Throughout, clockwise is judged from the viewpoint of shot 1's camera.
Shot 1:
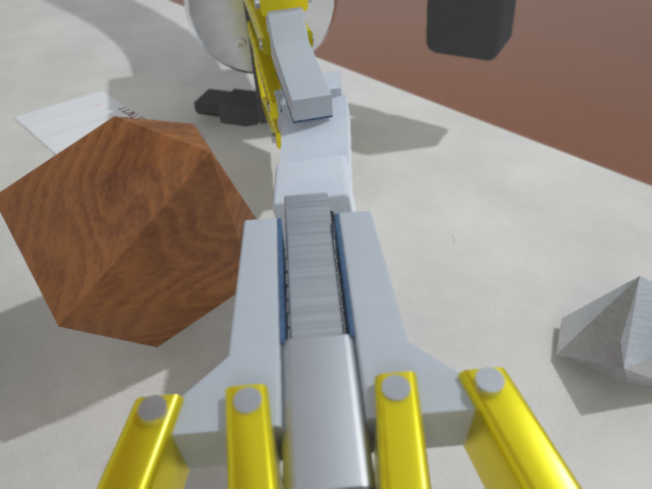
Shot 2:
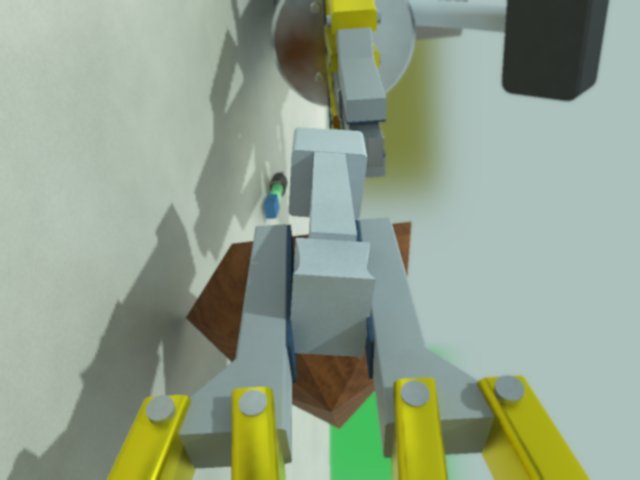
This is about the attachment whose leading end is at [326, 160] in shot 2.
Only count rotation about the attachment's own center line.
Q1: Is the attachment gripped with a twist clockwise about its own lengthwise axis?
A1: no
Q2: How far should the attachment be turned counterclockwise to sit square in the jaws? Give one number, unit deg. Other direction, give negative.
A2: -7.6
